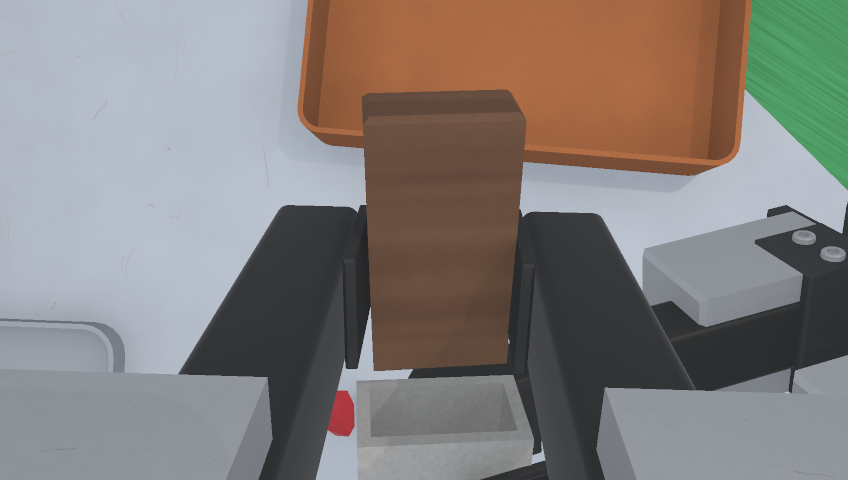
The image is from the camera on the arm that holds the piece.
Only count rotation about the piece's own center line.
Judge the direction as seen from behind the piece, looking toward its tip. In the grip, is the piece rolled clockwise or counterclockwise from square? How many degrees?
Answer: 7° counterclockwise

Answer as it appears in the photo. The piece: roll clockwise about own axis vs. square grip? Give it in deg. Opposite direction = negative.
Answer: -7

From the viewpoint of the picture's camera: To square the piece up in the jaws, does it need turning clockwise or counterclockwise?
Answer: Clockwise
